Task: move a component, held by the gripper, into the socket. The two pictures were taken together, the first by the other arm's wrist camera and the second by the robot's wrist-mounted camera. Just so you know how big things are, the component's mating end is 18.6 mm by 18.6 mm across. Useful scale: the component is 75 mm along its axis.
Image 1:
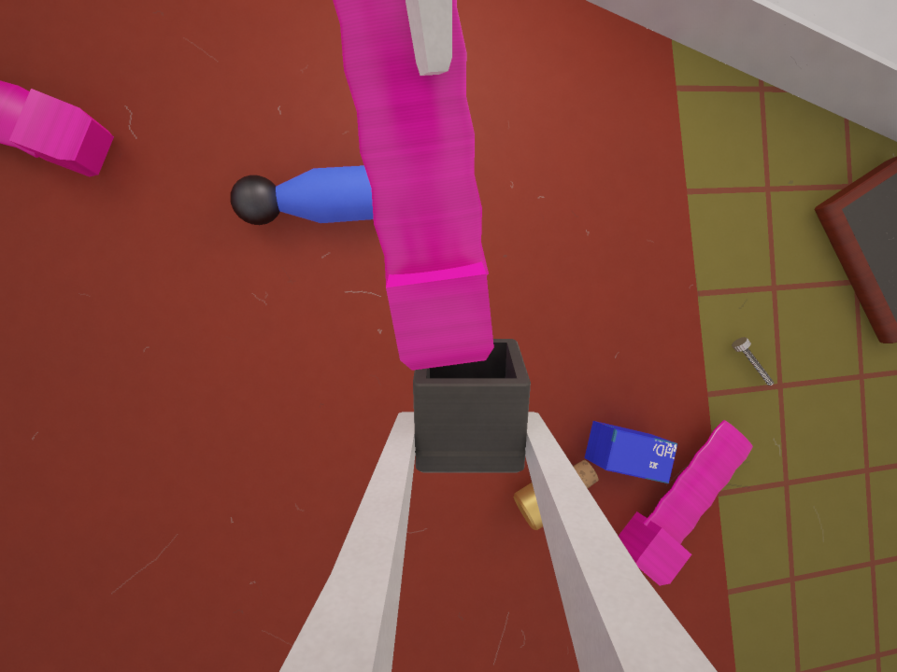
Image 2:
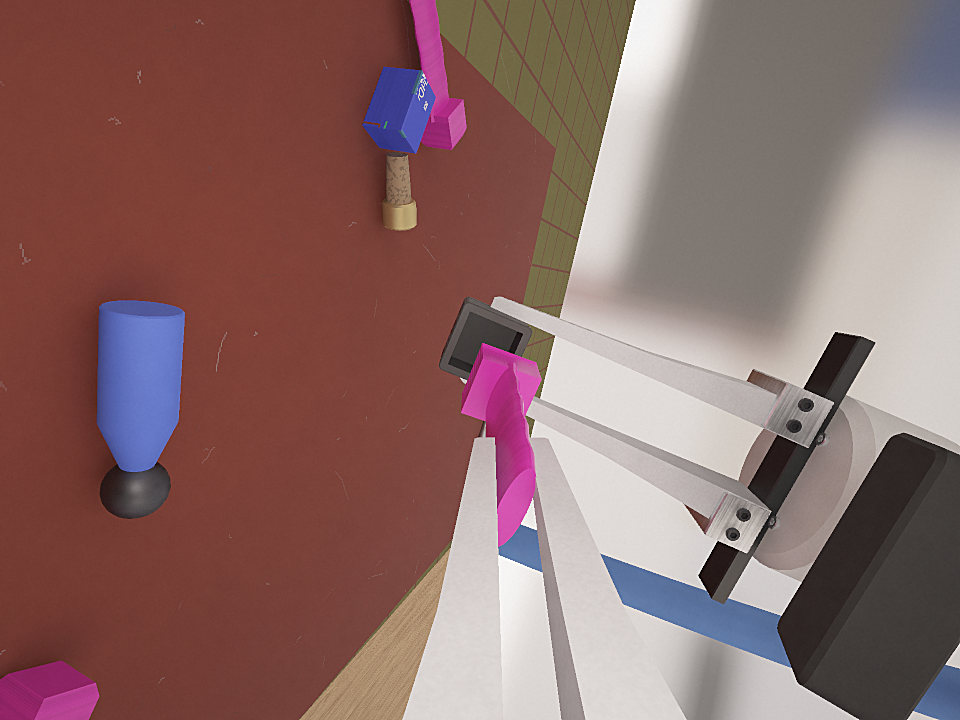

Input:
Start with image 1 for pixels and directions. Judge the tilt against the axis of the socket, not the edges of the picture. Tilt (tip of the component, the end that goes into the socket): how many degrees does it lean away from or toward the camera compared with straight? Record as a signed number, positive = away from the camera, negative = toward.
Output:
2°
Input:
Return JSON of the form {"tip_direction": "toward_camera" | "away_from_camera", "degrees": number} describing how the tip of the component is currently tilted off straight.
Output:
{"tip_direction": "away_from_camera", "degrees": 2}
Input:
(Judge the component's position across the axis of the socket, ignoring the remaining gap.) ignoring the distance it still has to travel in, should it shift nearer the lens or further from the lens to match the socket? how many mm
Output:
further from the lens, 6.9 mm
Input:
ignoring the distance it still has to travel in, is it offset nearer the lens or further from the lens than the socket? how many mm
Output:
nearer the lens, 6.9 mm
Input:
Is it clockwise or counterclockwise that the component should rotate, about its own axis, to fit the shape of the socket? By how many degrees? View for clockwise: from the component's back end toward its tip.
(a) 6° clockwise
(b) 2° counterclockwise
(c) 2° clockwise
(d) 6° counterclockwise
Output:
c
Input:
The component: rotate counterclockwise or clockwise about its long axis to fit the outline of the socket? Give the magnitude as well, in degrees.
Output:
2° clockwise
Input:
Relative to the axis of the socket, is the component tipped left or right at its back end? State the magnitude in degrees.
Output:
7° left
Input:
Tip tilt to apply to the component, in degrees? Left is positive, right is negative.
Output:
+7°
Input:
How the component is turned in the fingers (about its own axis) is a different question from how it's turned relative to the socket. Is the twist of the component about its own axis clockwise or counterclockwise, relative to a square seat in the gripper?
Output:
Clockwise
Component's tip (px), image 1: (447, 348)
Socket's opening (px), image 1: (469, 358)
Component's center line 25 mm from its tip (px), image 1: (430, 235)
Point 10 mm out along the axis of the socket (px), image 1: (470, 319)
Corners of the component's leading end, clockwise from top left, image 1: (413, 338), (478, 330), (485, 360), (412, 370)
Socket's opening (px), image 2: (485, 349)
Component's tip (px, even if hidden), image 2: (498, 374)
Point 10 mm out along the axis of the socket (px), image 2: (486, 354)
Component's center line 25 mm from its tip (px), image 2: (501, 405)
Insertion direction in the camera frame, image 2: [-0.02, -0.20, 0.98]
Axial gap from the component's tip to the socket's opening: 5.6 mm
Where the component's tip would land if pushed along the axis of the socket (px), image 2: (497, 370)
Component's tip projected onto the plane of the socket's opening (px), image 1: (447, 372)
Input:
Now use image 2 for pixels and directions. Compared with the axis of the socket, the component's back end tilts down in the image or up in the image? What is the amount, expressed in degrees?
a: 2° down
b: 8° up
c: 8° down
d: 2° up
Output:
c
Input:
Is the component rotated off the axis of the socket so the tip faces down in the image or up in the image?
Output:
Up
